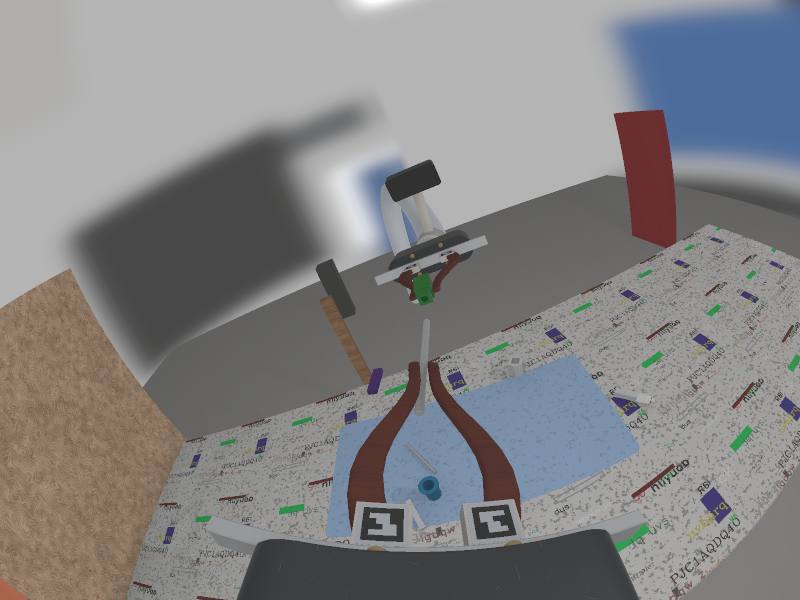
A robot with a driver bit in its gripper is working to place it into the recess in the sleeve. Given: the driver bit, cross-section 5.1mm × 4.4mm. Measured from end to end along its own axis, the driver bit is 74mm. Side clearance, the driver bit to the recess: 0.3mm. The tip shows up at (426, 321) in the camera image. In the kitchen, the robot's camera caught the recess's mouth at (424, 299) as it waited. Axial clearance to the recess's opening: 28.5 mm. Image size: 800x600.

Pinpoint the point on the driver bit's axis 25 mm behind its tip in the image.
(424, 347)
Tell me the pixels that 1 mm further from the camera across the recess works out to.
1.1
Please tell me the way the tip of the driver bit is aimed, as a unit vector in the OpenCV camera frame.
[0.11, -0.58, 0.81]
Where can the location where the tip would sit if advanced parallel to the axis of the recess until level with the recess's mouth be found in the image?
(425, 297)
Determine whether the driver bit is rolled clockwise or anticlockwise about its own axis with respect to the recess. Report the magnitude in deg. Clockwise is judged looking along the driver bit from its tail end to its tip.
Can't tell exactly from this view: probably between 33.0° clockwise and 9.0° anticlockwise. A closer look or another angle would help.
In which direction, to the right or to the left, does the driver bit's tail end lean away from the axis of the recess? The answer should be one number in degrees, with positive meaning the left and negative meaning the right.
5.2
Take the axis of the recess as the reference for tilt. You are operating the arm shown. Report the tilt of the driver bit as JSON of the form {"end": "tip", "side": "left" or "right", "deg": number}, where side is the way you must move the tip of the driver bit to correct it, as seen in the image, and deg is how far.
{"end": "tip", "side": "left", "deg": 5.2}
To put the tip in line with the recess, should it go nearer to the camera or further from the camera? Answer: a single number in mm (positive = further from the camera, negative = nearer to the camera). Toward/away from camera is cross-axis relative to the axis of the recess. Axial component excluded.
1.2
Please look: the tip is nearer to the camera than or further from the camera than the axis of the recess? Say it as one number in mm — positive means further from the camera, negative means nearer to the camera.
-1.2
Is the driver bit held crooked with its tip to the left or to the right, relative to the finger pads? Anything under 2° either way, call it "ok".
Right
